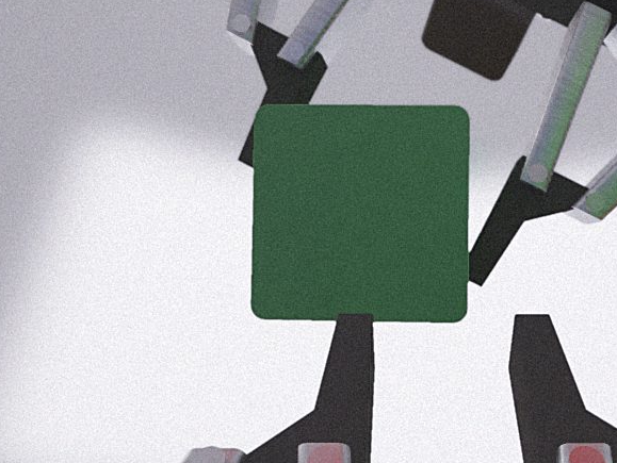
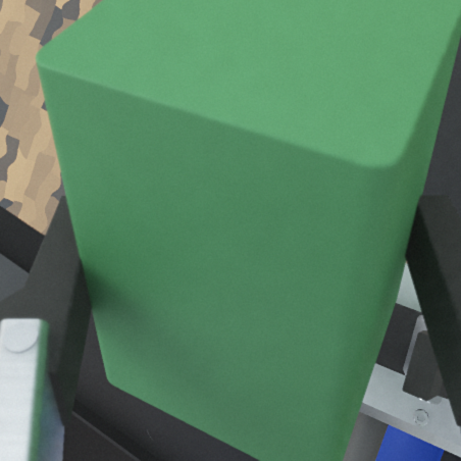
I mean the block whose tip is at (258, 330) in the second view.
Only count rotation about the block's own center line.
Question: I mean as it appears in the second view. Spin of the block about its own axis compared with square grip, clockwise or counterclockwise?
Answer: Clockwise

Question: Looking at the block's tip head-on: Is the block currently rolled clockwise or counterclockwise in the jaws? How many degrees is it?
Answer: Counterclockwise, 27°

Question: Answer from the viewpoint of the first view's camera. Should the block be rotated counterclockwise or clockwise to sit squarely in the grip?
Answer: Clockwise
